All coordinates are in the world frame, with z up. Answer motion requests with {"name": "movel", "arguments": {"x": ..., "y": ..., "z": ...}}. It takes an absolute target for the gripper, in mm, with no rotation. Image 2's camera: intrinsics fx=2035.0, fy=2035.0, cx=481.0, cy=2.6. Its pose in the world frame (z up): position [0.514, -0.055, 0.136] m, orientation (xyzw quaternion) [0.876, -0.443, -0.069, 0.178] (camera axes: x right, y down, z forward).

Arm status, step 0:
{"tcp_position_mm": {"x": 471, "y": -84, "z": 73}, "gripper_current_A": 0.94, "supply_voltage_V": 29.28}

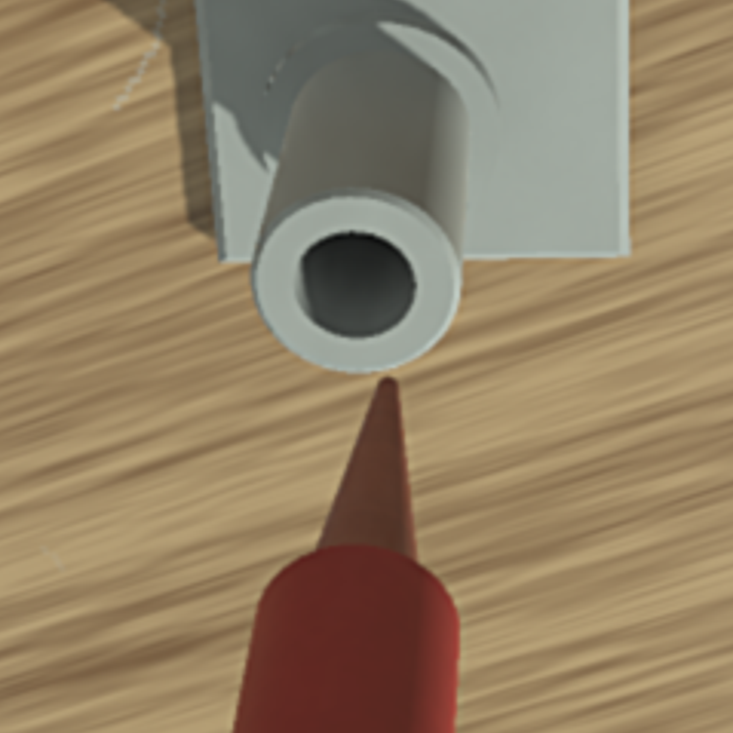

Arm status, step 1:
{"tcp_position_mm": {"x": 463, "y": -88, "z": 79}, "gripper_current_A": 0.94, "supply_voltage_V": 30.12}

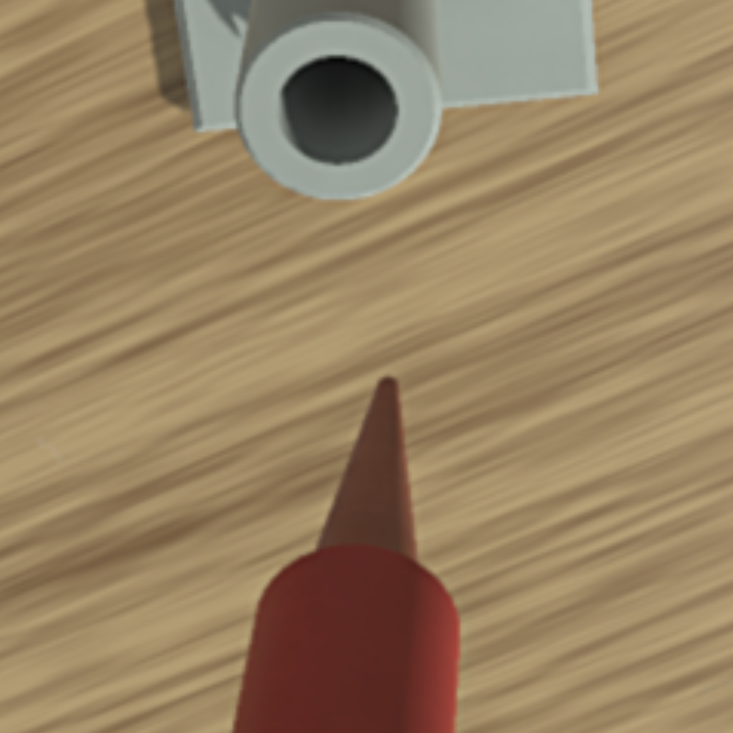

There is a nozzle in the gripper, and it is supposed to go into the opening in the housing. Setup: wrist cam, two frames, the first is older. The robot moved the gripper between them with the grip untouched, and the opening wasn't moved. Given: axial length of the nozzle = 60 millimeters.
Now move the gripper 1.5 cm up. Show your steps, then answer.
Now at {"x": 463, "y": -88, "z": 79}
Move by {"x": 0, "y": 0, "z": 15}
x: 463 + 0 = 463
y: -88 + 0 = -88
z: 79 + 15 = 94
=> {"name": "movel", "arguments": {"x": 463, "y": -88, "z": 94}}
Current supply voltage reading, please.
30.12 V
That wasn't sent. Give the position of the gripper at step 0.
{"x": 471, "y": -84, "z": 73}
